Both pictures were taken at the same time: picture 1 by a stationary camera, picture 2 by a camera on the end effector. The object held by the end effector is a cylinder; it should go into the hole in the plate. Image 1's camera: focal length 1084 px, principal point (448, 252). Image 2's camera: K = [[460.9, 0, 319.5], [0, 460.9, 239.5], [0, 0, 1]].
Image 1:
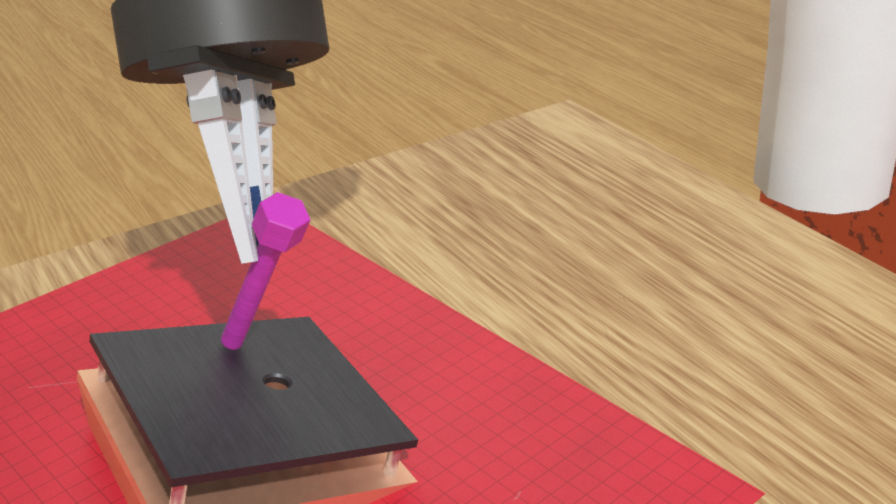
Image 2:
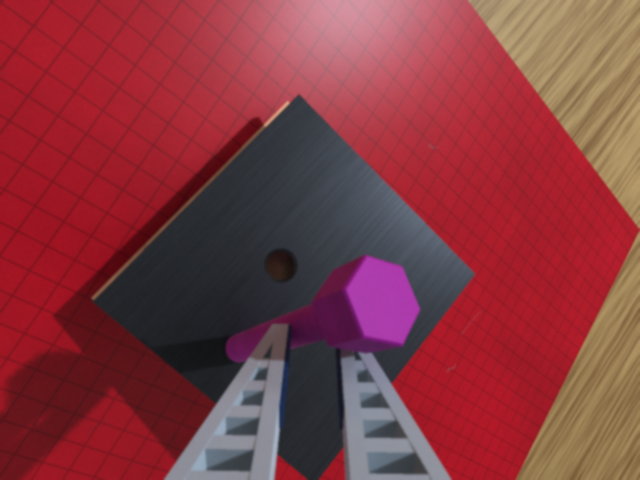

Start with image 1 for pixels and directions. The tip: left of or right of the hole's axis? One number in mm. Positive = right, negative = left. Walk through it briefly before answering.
Tip at (231, 340), hole at (277, 381)
Gap along the axis ≈ 2.2 mm
Pushed straight in, it lands at (231, 345)
Its miss has a component of 51.7 px left
Scale that way ≈ 2.54 px/mm
Offset = 51.7 / 2.54 = 20.4 mm
=> -20.4

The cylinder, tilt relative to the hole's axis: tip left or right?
left

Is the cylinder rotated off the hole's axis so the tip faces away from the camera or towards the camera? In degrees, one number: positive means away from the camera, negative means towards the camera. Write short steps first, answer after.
If it were straight, the cylinder would be seen about 61° from end-on
It's seen about 41° from end-on
Its tail end leans 61 - 41 = 20° towards the camera, so its tip points away from the camera
=> 20

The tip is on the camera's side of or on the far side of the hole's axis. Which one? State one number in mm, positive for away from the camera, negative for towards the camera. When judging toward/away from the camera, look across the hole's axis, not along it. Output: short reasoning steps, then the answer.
Tip at (231, 340), hole at (277, 381)
Gap along the axis ≈ 2.2 mm
Pushed straight in, it lands at (231, 345)
Its miss has a component of 28.8 px away from the camera
Scale that way ≈ 1.26 px/mm
Offset = 28.8 / 1.26 = 22.9 mm
=> 22.9
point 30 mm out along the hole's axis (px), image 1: (289, 313)
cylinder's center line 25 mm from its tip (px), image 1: (248, 301)
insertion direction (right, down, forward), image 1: [-0.22, 0.90, 0.38]
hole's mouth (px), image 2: (281, 265)
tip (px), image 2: (238, 348)
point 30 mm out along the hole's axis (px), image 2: (301, 265)
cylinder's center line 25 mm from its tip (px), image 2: (271, 337)
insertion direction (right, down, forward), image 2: [-0.28, 0.05, 0.96]
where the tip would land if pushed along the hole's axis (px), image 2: (238, 346)

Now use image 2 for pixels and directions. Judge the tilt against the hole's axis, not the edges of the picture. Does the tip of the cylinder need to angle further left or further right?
Further right
